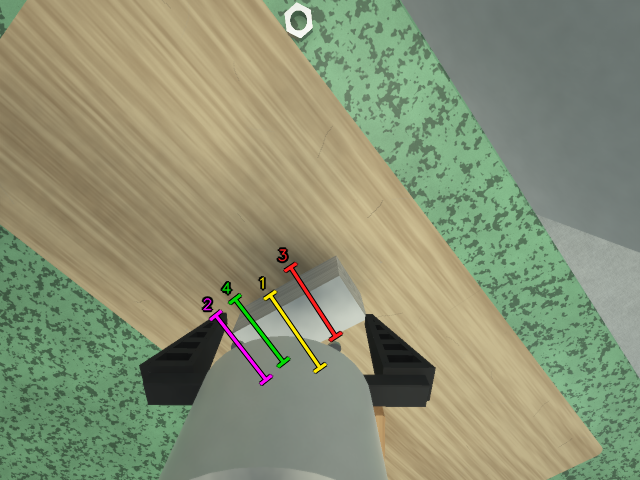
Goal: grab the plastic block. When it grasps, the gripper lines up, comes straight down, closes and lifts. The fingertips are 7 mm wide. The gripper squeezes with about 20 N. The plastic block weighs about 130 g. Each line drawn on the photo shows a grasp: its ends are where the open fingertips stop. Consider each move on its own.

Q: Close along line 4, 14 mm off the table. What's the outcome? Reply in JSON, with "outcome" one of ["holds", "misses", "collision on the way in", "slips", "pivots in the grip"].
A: {"outcome": "holds"}

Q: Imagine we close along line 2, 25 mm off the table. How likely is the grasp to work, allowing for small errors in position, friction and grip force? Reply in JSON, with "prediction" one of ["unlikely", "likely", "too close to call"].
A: {"prediction": "unlikely"}

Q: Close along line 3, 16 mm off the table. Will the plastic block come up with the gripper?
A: Yes.
